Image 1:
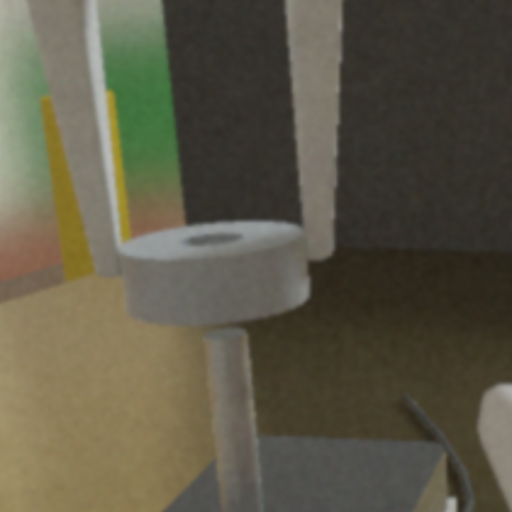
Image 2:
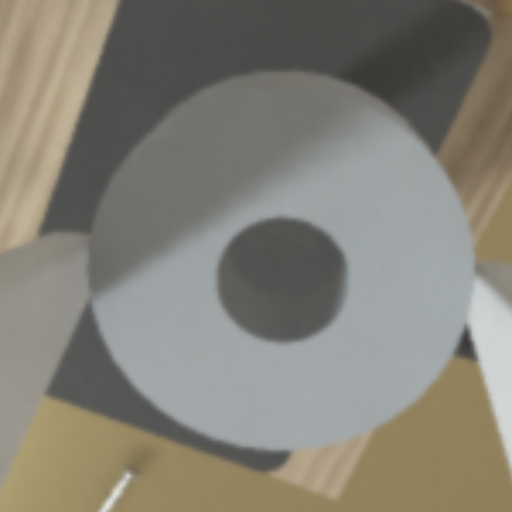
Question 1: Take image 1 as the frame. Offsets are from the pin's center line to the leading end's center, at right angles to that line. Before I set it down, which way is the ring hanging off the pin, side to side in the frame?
Left
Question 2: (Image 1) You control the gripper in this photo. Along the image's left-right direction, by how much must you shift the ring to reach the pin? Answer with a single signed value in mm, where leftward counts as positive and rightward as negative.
-1 mm
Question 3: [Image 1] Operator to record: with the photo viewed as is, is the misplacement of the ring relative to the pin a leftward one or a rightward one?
Leftward
